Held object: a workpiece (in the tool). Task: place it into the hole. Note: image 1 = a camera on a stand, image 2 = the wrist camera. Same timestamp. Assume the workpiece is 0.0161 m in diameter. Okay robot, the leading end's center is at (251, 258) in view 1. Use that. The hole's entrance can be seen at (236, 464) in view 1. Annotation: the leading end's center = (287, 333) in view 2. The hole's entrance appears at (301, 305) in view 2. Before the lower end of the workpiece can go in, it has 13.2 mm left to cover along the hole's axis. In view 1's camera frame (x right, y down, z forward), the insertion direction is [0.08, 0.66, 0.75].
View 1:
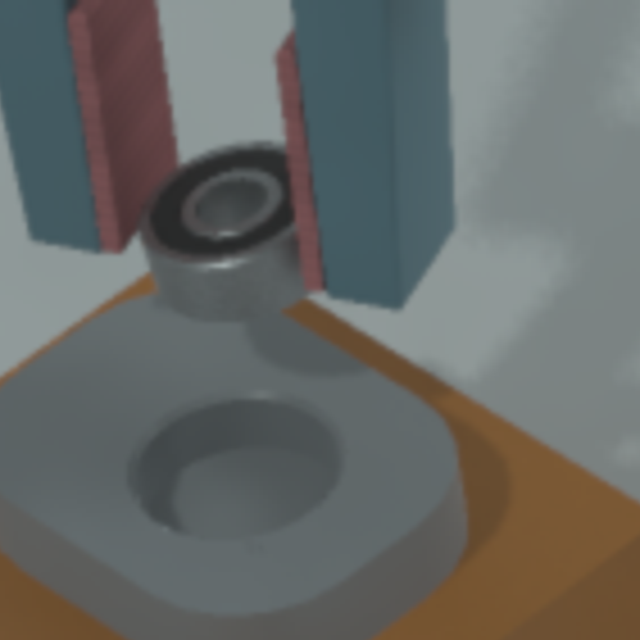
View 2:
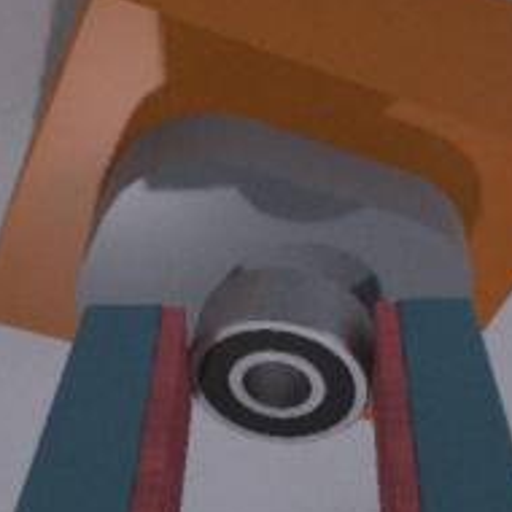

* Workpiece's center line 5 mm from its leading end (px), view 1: (234, 211)
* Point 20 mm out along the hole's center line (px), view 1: (202, 280)
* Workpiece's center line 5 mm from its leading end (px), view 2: (278, 376)
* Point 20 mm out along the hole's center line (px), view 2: (301, 469)
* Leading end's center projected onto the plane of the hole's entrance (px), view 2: (289, 232)
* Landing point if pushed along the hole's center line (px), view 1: (272, 379)

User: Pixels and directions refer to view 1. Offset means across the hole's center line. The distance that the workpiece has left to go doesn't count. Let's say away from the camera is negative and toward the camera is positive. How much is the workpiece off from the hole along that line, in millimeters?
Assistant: -9.5 mm

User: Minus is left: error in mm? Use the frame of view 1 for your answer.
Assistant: 4.2 mm

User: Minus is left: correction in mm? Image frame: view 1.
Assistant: -4.2 mm

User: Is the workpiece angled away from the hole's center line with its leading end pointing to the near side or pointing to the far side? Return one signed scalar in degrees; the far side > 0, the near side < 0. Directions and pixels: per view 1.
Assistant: -4

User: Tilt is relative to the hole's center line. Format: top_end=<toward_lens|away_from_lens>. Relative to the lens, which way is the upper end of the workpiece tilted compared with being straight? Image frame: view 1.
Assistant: top_end=away_from_lens

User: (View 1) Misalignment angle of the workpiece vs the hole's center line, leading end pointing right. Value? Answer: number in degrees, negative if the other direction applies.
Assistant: 7

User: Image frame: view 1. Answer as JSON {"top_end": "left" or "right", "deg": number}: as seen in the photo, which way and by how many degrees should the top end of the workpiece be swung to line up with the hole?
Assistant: {"top_end": "right", "deg": 7}
